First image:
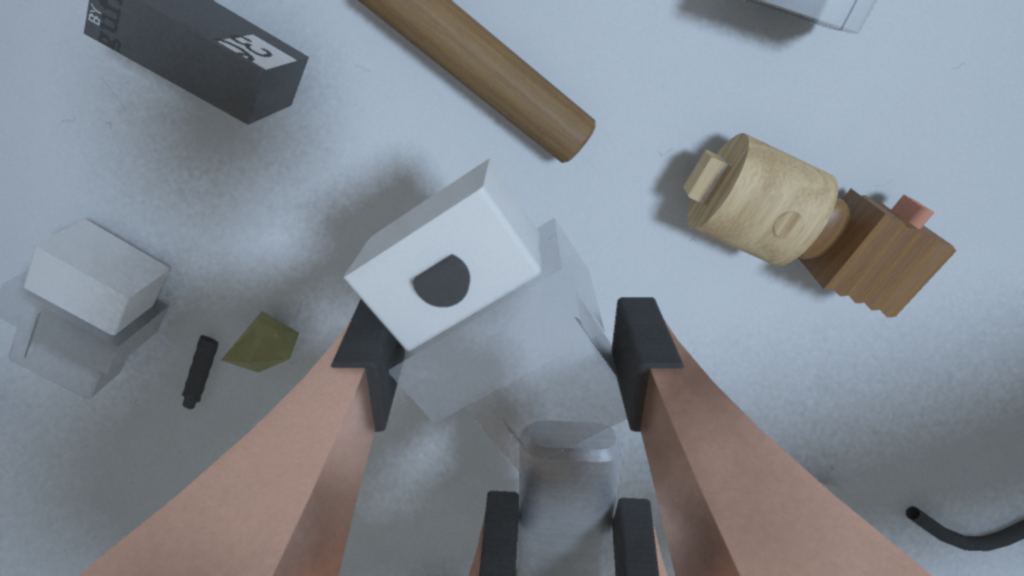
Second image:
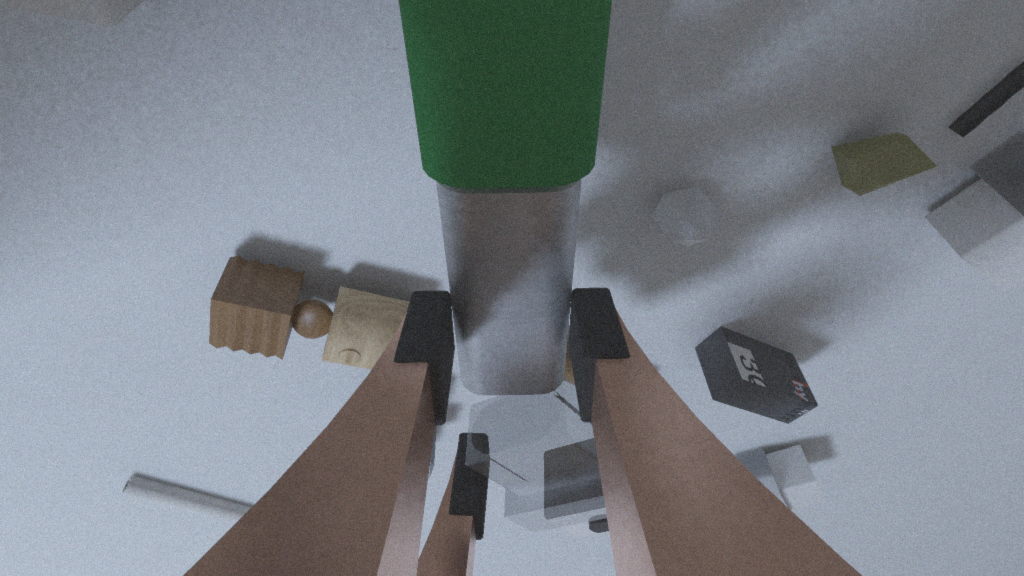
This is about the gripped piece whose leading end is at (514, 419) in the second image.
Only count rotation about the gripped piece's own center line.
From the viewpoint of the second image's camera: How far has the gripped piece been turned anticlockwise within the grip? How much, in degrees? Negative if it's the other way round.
2
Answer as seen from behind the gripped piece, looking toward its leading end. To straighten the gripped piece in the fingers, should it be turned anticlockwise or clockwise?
anticlockwise
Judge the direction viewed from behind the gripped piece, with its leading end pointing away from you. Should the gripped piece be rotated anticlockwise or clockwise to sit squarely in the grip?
anticlockwise
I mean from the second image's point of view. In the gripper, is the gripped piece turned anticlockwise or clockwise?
anticlockwise
